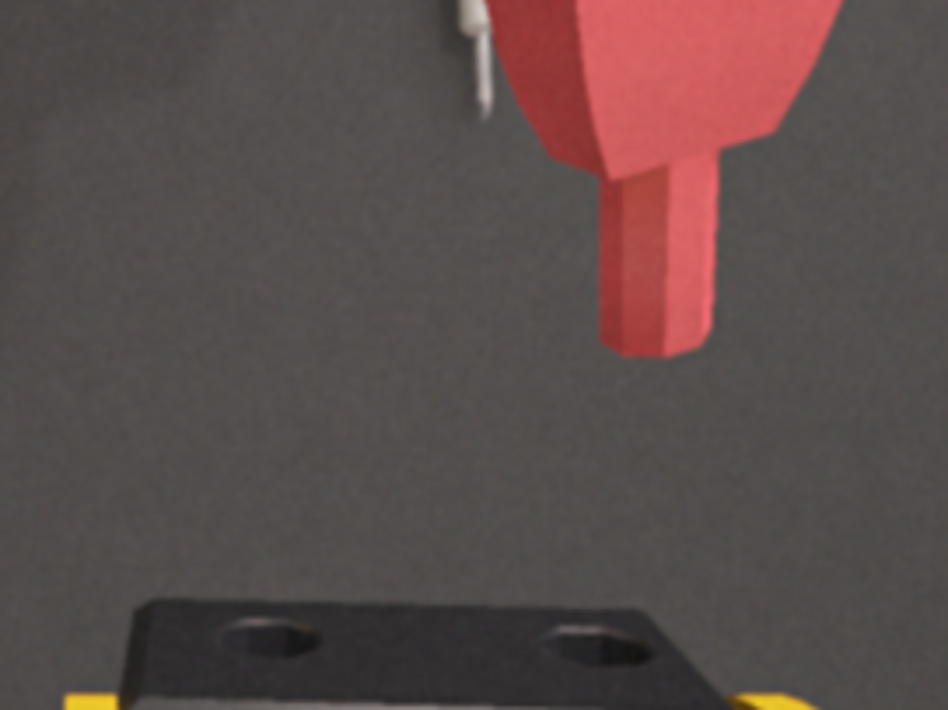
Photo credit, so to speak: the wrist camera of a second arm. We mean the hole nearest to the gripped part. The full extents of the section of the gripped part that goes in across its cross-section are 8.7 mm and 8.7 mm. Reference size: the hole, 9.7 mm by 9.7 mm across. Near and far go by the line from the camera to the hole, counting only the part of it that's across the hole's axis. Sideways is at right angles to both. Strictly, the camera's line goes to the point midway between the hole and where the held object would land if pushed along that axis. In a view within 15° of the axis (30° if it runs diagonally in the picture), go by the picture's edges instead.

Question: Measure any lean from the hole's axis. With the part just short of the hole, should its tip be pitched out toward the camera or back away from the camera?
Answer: Out toward the camera
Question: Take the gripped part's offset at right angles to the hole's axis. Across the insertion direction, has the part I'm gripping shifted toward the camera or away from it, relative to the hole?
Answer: It has shifted away from the camera.
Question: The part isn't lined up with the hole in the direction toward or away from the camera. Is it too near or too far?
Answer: Too far
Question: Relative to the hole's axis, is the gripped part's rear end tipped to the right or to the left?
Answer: left
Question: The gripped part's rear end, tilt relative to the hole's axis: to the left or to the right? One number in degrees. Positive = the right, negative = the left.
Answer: -5
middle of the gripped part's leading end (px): (654, 336)
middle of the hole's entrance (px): (596, 645)
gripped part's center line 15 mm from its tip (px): (657, 176)
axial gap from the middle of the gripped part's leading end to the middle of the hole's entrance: 30.2 mm
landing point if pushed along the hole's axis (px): (613, 641)
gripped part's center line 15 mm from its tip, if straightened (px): (676, 166)
